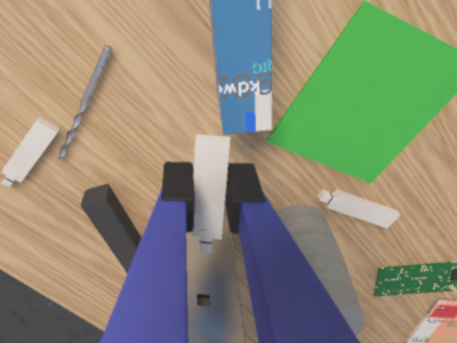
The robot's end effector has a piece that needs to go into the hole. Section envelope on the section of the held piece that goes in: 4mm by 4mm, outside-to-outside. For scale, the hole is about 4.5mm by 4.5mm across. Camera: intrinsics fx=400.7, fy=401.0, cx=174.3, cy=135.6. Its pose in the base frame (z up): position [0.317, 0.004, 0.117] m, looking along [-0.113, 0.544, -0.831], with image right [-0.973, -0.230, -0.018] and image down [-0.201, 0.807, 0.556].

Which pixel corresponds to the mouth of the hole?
(203, 299)

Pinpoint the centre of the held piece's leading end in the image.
(205, 248)

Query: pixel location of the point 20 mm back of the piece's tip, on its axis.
(209, 195)

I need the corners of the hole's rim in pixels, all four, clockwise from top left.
(196, 293), (209, 294), (210, 305), (197, 305)

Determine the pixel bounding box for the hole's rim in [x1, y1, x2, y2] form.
[196, 293, 210, 305]

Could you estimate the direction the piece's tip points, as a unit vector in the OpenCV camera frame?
[-0.01, 0.89, 0.45]

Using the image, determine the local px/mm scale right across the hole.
2.9

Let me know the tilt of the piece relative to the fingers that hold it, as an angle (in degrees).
90.0°

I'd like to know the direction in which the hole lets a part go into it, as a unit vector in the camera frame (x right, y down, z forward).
[-0.02, 0.83, 0.56]

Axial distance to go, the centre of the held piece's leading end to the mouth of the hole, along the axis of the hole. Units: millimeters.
26.0 mm

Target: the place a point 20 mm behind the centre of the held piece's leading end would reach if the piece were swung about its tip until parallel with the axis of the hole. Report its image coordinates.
(210, 200)

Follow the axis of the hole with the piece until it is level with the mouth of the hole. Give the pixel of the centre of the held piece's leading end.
(201, 298)

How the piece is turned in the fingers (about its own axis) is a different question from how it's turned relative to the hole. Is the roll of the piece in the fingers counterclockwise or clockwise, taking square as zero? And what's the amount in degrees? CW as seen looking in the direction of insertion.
Clockwise, 7.8°

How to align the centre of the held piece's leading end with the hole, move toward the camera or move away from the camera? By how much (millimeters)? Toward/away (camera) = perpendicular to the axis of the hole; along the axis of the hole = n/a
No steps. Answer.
Toward, 0.5 mm

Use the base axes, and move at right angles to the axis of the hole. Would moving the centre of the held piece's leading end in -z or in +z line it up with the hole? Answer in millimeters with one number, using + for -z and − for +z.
-0.6

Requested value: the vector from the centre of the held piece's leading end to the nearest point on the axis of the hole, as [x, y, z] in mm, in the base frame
[-0.8, -0.2, 0.6]

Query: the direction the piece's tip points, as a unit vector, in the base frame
[-0.22, 0.97, 0.12]

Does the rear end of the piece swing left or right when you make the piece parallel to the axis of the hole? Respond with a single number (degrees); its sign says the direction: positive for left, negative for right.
-1.5

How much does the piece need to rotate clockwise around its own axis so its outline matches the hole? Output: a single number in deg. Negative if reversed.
-7.8

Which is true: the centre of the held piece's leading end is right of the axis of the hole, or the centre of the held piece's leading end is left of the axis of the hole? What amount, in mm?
Left, 0.9 mm

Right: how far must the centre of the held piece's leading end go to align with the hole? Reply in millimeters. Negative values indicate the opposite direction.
0.9

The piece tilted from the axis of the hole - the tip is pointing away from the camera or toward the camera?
Toward
